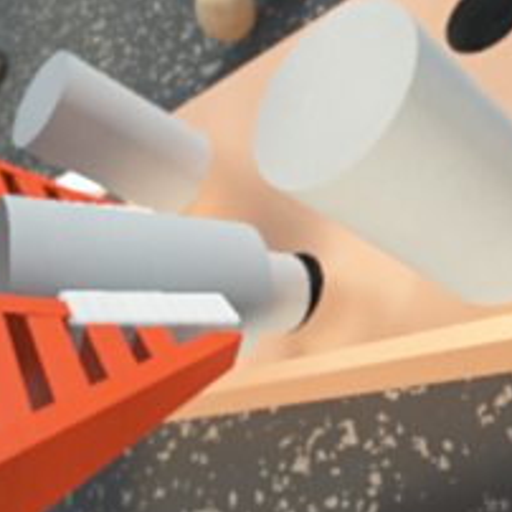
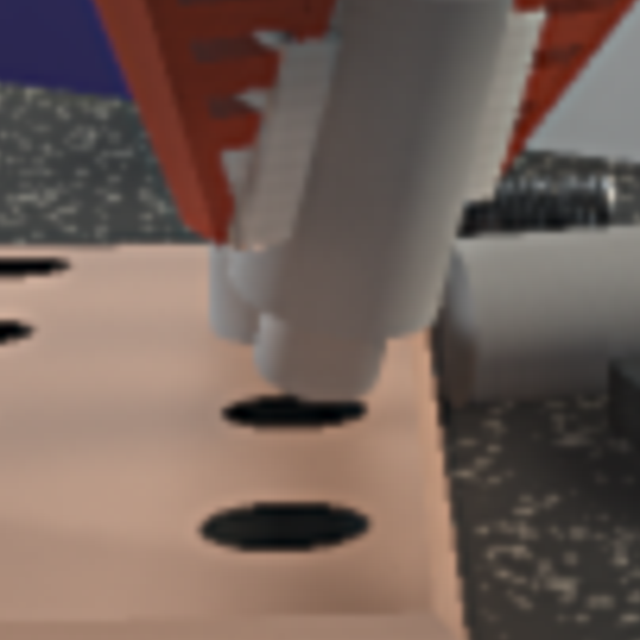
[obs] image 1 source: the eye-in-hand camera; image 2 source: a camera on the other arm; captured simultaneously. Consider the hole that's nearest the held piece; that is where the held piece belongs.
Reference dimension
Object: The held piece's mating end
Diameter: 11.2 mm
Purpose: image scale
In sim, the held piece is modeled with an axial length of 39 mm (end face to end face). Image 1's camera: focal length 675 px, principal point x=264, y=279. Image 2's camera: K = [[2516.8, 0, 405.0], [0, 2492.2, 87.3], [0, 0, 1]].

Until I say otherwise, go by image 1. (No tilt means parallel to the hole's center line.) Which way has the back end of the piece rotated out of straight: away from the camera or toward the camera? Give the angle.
Away from the camera, 6°

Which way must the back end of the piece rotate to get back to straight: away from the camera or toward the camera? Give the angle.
Toward the camera, 6°

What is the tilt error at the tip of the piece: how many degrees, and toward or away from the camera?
6° toward the camera

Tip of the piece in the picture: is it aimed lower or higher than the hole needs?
higher

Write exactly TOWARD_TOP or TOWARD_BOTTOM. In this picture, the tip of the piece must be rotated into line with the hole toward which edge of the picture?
TOWARD_BOTTOM

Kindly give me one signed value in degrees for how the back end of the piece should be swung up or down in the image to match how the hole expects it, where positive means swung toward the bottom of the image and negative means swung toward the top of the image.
-18°

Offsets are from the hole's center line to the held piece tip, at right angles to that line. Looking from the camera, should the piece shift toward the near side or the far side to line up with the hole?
Far side

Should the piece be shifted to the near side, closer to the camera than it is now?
No
